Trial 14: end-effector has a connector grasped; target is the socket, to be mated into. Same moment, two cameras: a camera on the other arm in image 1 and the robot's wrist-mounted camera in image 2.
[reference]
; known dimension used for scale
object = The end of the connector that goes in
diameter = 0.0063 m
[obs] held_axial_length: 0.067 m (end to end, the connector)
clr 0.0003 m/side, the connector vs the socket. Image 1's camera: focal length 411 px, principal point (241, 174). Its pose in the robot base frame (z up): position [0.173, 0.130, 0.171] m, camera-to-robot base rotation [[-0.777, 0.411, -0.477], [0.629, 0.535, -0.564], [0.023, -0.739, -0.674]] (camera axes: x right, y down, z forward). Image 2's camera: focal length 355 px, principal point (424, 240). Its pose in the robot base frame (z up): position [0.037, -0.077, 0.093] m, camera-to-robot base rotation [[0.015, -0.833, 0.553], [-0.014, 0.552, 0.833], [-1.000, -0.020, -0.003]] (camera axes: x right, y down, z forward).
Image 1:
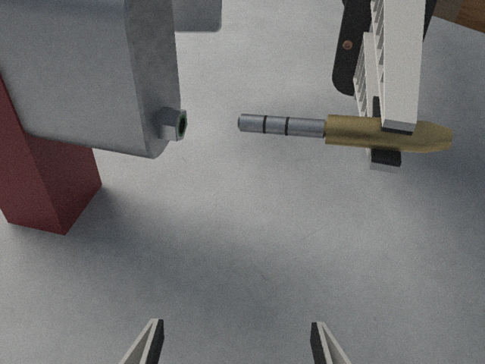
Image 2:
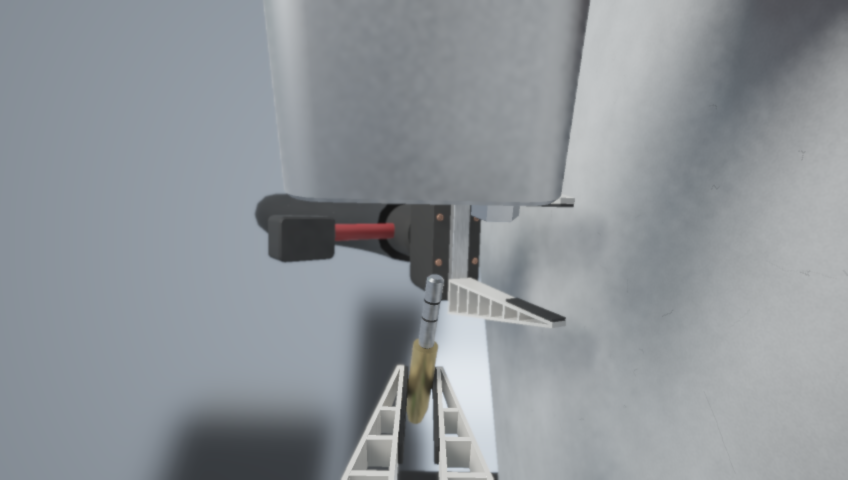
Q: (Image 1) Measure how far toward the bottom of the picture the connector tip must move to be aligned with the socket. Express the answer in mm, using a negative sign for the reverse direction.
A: 4.7
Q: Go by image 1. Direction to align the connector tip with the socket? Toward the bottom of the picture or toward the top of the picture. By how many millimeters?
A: down, 4.7 mm
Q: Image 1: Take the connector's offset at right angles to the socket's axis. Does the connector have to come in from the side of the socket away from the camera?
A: No
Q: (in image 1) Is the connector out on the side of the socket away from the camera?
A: No
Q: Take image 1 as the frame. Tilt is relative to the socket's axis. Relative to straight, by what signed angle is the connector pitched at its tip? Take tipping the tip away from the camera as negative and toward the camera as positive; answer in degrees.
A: -4°
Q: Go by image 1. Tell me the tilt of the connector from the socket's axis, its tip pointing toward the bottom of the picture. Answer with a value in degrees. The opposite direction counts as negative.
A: 4
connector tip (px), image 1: (239, 122)
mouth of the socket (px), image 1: (182, 125)
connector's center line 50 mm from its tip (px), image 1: (390, 134)
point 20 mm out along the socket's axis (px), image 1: (229, 133)
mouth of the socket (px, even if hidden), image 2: (494, 216)
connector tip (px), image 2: (435, 277)
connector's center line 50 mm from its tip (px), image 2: (420, 385)
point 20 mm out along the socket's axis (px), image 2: (489, 276)
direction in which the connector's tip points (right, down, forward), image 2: [0.12, -0.94, -0.33]
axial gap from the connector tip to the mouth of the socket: 27.4 mm
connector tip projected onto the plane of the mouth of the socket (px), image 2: (438, 204)
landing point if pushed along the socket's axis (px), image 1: (164, 110)
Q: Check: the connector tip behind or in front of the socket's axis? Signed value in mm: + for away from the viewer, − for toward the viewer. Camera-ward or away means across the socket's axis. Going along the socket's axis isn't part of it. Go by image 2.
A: 12.3
